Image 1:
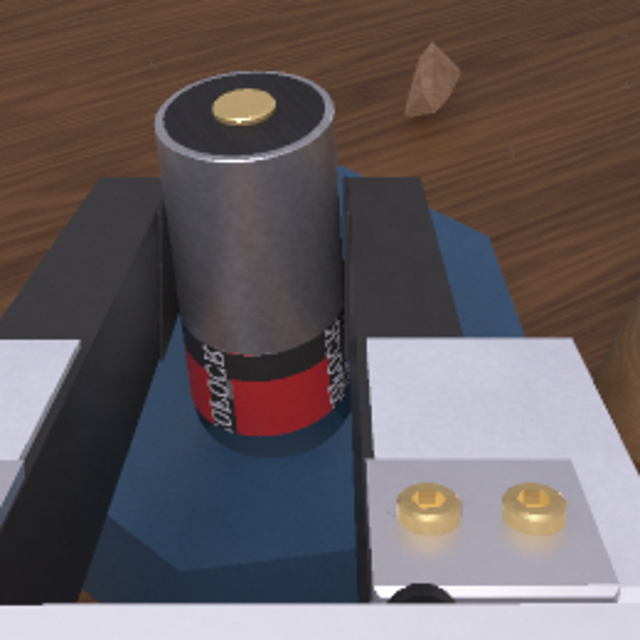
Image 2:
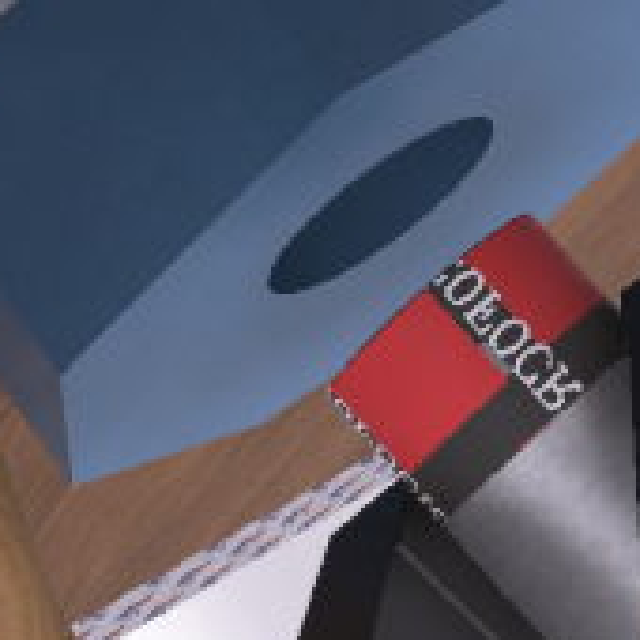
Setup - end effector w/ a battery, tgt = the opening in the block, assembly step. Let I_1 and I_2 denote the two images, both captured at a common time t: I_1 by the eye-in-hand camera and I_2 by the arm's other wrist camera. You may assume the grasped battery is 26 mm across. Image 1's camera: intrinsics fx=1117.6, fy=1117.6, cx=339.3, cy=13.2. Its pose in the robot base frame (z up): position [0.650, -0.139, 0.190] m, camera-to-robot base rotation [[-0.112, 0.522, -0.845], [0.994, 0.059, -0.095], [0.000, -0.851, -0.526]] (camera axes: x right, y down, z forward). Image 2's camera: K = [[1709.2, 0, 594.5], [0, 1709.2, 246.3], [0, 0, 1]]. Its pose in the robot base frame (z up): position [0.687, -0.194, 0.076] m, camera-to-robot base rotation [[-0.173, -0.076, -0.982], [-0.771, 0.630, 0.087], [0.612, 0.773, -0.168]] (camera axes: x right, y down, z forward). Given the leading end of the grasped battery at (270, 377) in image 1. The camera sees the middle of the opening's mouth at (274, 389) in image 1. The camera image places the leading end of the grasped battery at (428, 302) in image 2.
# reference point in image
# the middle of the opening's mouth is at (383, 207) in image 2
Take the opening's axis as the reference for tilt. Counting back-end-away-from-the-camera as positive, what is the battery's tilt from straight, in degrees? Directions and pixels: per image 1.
7 degrees

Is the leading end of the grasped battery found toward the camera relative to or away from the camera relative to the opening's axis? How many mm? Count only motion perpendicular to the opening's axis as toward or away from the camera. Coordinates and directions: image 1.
Toward, 8 mm
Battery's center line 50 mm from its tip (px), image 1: (244, 111)
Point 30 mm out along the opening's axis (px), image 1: (269, 263)
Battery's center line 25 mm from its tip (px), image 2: (604, 496)
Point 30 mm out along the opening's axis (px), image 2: (564, 441)
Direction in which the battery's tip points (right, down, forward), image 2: [-0.67, -0.74, 0.06]
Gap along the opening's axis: 12 mm
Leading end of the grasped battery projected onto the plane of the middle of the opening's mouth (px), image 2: (353, 204)
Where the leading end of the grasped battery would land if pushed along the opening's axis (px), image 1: (272, 425)

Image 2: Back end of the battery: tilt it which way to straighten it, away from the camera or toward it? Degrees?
Toward the camera, 6°

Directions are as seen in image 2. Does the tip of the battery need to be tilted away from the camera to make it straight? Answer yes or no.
yes
